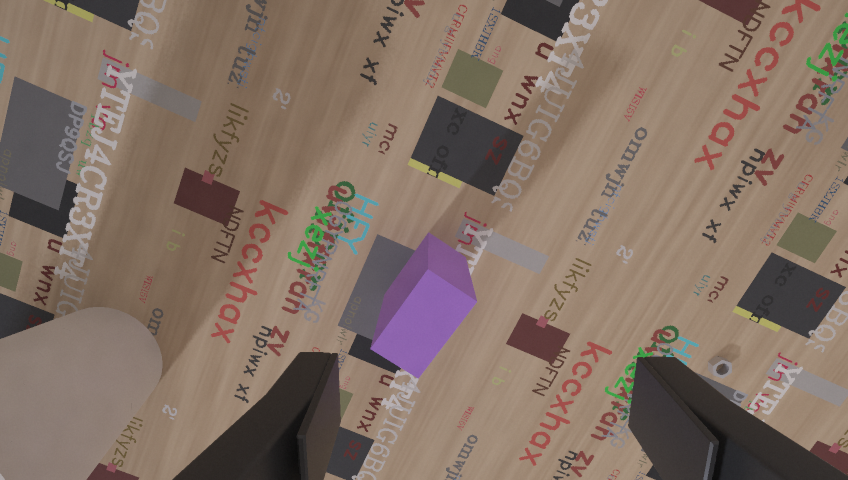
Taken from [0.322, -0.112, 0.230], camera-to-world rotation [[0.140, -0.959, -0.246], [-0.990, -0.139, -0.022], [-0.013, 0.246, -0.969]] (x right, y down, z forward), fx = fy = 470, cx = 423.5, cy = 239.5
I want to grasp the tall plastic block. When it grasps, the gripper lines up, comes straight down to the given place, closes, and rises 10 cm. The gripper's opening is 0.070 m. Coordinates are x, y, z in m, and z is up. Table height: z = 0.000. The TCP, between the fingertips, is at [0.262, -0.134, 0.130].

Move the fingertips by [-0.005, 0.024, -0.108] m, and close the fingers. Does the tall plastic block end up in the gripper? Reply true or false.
true

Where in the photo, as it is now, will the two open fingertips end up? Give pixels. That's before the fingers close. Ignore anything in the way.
[330, 261] and [481, 263]

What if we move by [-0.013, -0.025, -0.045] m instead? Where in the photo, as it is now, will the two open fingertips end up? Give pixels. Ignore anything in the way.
[433, 358] and [638, 361]

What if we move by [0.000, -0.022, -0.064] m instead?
[430, 300] and [618, 303]

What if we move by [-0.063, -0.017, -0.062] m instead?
[396, 447] and [570, 450]

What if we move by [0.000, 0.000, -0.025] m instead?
[356, 340] and [596, 343]

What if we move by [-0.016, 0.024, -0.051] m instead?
[294, 337] and [492, 340]

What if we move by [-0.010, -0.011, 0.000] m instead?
[381, 428] and [666, 432]
